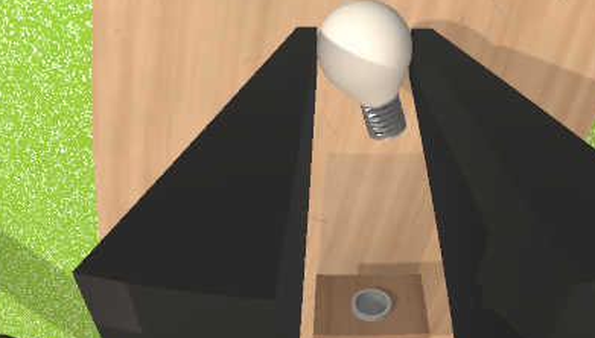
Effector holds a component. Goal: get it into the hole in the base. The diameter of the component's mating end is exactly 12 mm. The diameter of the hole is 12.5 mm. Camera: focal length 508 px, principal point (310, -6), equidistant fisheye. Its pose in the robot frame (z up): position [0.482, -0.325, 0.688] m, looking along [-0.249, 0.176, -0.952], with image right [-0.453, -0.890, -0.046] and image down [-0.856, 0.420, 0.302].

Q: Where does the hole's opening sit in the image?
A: (371, 303)
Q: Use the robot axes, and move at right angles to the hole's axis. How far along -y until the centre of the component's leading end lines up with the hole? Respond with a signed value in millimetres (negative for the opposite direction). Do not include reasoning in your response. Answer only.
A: +0.4
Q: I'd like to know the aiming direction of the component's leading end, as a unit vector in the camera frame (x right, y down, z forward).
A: [0.29, 0.93, 0.23]
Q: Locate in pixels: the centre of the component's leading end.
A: (387, 129)
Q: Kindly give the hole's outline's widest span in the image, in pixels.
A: 32 px
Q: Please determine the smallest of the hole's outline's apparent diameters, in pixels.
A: 24 px
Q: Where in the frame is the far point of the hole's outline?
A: (372, 291)
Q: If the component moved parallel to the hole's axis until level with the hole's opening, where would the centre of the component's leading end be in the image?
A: (370, 299)
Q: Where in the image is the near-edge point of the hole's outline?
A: (369, 315)
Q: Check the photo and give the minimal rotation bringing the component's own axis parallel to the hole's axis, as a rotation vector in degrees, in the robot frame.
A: [-1, -2, -17]
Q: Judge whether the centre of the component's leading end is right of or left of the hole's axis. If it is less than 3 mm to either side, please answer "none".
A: none
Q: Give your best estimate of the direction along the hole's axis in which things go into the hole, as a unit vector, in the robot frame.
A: [-0.89, 0.45, 0.00]
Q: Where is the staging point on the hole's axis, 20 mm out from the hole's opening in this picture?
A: (375, 270)
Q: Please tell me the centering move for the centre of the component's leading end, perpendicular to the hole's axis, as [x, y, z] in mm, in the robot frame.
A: [-0.2, -0.4, 1.6]
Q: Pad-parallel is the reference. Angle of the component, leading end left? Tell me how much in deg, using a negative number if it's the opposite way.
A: -17
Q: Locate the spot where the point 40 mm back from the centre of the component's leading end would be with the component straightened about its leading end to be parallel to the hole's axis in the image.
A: (396, 2)
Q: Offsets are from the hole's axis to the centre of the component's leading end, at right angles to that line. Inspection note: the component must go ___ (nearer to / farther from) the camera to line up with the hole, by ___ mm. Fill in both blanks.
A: Nearer to, 1.6 mm
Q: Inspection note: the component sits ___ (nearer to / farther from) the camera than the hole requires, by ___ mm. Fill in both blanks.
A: Farther from, 1.6 mm
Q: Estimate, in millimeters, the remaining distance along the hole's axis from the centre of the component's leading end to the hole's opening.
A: 81.1 mm
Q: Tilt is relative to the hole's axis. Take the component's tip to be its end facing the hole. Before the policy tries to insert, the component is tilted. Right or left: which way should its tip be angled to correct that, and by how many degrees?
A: Left, 17 degrees
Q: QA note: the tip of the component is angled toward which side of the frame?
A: Right
